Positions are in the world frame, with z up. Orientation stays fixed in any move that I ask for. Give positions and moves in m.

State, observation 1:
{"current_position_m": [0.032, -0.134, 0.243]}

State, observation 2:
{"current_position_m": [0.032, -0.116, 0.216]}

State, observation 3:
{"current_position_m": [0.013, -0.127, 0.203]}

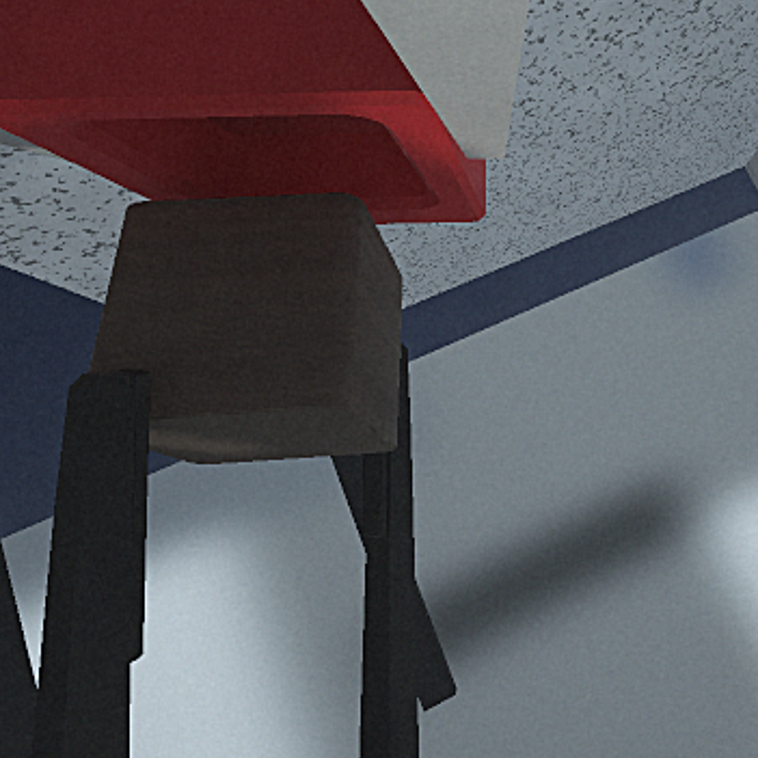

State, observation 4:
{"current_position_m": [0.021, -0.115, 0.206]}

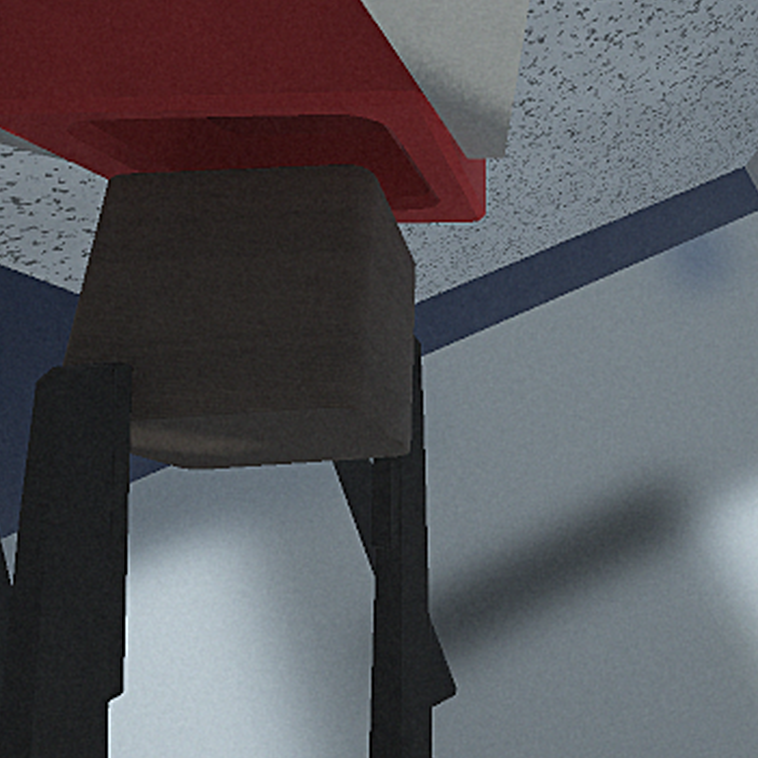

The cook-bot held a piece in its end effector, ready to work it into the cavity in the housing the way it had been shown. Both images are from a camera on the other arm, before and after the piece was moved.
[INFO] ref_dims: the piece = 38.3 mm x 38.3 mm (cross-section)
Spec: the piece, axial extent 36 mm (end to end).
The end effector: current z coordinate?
0.206 m
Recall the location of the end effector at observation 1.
[0.032, -0.134, 0.243]
